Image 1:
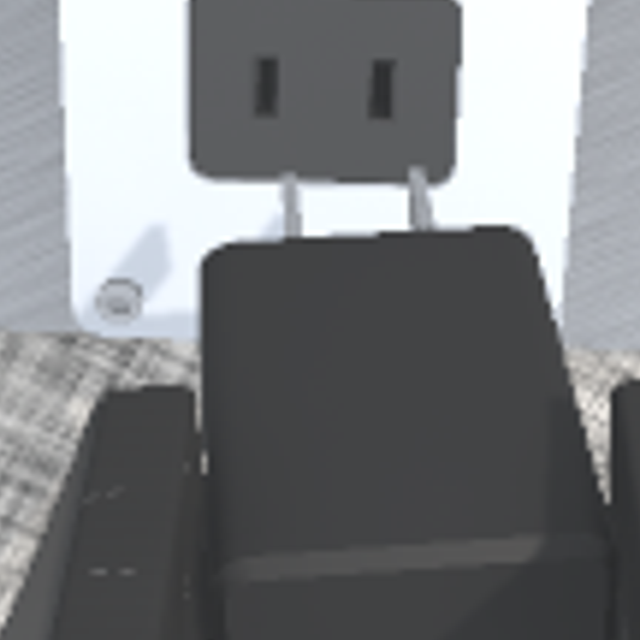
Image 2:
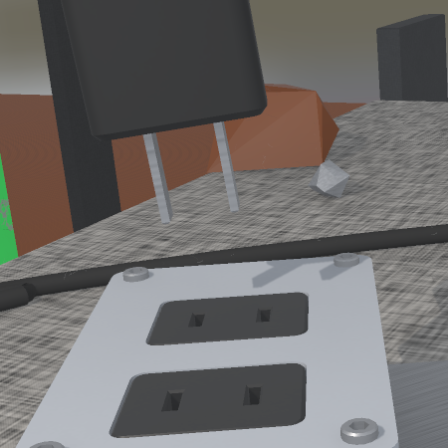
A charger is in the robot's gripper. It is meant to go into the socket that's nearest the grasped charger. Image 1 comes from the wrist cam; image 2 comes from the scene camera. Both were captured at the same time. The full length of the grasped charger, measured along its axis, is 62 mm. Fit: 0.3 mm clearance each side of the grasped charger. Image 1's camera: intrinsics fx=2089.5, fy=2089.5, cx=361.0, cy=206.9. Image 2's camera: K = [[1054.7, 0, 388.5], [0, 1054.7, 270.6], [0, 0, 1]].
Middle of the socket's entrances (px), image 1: (323,89)
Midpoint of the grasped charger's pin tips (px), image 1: (352,196)
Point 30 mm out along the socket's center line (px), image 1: (314,226)
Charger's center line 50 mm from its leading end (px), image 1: (402,528)
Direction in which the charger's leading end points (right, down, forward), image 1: [-0.08, -0.54, 0.84]
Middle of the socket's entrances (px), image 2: (231,316)
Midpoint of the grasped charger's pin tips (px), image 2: (202,215)
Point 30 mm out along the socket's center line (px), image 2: (214,163)
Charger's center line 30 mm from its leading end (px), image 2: (168,53)
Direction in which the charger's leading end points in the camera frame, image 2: [0.15, 0.95, 0.27]
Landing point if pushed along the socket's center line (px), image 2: (213,314)
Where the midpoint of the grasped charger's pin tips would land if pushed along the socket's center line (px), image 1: (355,108)
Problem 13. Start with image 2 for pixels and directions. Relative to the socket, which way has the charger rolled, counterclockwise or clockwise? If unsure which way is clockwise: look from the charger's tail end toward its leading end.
Counterclockwise
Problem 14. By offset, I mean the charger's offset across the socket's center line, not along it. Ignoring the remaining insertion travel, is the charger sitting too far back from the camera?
Yes.
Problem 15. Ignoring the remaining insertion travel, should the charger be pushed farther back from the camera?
No.
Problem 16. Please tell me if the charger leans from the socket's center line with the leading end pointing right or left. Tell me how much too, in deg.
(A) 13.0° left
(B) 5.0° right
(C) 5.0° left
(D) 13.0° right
B
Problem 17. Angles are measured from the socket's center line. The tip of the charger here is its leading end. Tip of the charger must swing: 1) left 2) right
1
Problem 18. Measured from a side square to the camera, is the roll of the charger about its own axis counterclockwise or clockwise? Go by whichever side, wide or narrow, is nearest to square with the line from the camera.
Clockwise
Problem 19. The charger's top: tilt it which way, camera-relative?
Toward the camera.
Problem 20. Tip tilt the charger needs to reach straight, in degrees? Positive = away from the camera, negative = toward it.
+4.1°
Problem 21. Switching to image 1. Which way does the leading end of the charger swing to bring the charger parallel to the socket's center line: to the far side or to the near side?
Far side
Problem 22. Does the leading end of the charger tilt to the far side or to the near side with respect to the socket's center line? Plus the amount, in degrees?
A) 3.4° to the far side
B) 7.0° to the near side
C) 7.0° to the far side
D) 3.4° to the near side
D
